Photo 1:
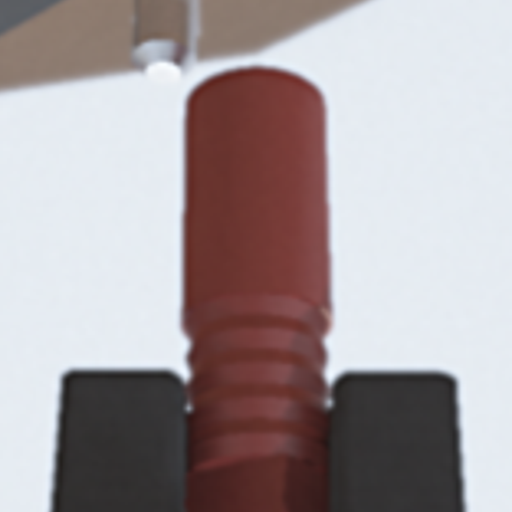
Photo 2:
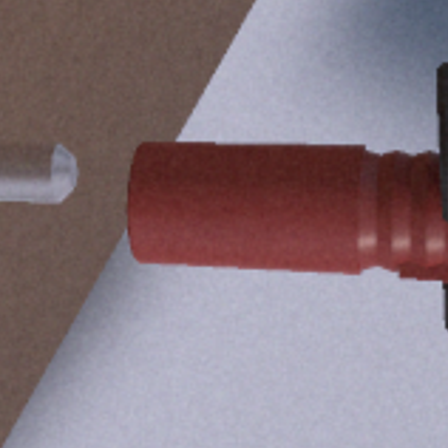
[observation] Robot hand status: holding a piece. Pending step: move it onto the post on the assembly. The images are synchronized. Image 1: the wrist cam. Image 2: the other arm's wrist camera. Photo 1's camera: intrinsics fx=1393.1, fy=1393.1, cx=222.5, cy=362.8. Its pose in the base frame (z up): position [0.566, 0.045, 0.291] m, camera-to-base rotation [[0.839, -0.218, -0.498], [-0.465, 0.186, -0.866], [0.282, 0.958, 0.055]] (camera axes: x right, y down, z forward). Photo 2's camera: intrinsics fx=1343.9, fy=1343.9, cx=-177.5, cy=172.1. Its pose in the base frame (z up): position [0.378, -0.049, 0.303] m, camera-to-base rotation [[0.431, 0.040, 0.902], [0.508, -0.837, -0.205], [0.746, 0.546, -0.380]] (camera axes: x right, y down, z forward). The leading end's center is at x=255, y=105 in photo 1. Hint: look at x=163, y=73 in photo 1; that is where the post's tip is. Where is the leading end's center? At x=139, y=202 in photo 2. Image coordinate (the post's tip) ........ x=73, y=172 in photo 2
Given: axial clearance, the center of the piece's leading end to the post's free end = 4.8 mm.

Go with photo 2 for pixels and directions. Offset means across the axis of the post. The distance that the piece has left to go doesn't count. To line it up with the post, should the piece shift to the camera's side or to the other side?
the camera's side

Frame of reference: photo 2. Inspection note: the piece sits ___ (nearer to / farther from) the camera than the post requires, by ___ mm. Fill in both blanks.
Farther from, 7.8 mm

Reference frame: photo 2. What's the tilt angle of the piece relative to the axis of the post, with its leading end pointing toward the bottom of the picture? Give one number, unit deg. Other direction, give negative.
-1

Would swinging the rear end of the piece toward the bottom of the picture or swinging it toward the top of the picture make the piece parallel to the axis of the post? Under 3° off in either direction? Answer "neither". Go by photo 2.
neither
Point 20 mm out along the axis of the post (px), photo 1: x=154, y=271
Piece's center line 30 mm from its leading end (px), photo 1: x=257, y=433
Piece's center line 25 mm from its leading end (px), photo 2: x=409, y=211
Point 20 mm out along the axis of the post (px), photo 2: x=289, y=172
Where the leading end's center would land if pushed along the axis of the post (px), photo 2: x=93, y=201
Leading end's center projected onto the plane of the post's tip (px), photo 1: x=255, y=60
